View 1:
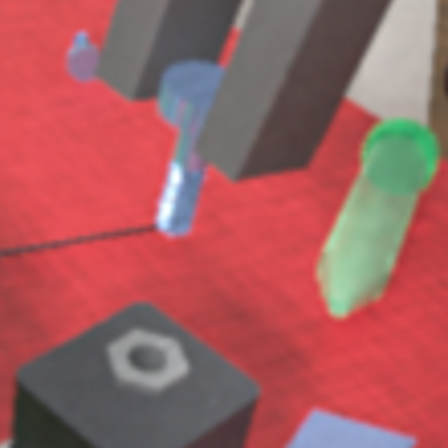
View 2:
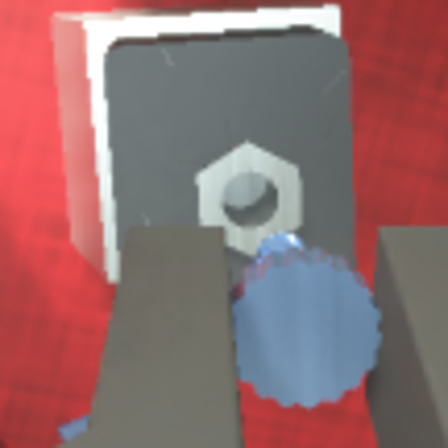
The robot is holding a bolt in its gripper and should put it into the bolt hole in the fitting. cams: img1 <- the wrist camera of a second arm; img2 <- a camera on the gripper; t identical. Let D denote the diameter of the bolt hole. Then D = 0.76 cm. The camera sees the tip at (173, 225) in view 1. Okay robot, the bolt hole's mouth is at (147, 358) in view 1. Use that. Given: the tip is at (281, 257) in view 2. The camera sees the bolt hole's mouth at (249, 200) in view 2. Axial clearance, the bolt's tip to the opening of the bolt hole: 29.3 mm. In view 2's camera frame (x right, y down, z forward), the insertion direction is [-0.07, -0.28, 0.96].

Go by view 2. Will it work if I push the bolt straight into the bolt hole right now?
Not yet. Tilt the bolt's tail end 2° to the right and 3° toward the top of the picture, pivoting on its tip. Move the bolt 0.9 mm to the left and 1.3 mm toward the top of the picture. Then guide it straight in.
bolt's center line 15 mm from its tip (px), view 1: (192, 151)
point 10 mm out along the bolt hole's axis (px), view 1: (155, 317)
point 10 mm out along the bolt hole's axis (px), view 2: (257, 214)
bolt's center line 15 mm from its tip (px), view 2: (292, 296)
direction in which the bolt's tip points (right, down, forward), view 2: [-0.04, -0.33, 0.94]
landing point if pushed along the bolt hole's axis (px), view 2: (256, 209)
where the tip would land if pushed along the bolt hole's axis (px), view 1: (149, 353)
